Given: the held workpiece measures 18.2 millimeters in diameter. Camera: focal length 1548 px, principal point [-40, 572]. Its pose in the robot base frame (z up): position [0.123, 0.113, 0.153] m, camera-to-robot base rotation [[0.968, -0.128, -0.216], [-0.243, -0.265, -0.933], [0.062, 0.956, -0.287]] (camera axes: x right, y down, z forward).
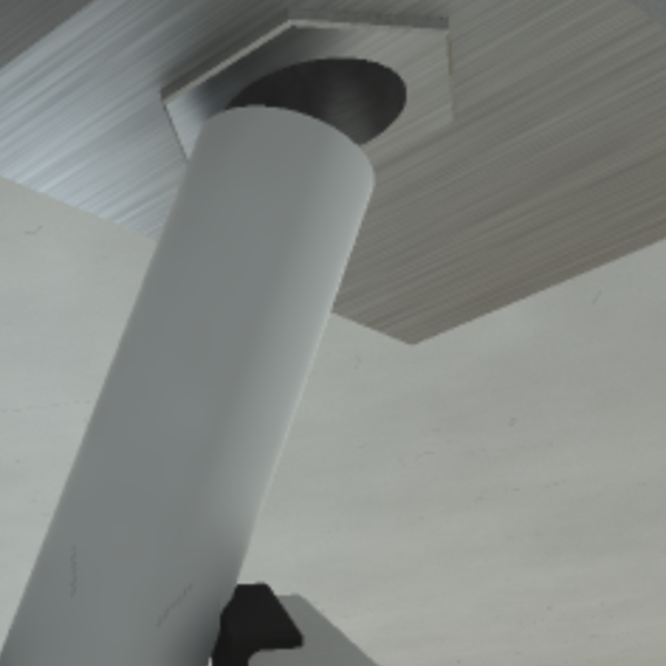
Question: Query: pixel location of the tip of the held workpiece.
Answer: [284, 163]
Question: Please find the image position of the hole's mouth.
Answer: [312, 113]
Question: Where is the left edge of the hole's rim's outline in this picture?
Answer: [220, 132]
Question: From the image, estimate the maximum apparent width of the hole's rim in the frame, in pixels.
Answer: 190 px
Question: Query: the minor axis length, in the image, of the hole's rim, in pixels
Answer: 98 px
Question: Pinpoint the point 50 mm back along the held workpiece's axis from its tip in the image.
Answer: [119, 617]
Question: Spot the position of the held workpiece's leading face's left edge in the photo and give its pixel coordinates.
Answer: [198, 150]
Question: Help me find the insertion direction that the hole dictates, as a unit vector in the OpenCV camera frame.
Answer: [-0.06, -0.96, 0.29]
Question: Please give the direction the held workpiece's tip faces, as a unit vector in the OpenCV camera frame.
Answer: [0.36, -0.90, 0.24]
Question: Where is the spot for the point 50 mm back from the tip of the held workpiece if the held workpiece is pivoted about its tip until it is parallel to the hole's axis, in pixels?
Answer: [351, 647]
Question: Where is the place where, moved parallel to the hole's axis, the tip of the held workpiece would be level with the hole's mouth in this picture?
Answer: [277, 111]
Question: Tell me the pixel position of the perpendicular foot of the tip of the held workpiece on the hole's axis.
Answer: [319, 165]
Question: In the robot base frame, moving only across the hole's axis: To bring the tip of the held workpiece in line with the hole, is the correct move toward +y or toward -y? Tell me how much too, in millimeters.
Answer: -y, 2 mm
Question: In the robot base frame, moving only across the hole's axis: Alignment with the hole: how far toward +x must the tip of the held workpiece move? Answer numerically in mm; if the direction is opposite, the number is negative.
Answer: 3
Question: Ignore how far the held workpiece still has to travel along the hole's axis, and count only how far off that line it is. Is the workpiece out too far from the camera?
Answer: No
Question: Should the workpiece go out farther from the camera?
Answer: Yes
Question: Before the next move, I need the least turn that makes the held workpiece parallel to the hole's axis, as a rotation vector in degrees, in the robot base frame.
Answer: [4, 24, 0]
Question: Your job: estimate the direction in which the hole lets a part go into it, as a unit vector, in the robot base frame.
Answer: [0.00, 0.00, -1.00]
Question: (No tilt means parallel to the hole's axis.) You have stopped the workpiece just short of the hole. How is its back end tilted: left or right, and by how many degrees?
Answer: Left, 23.8°
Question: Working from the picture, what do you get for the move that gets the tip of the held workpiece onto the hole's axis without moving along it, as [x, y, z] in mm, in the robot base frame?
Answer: [3.5, -1.6, 0.0]
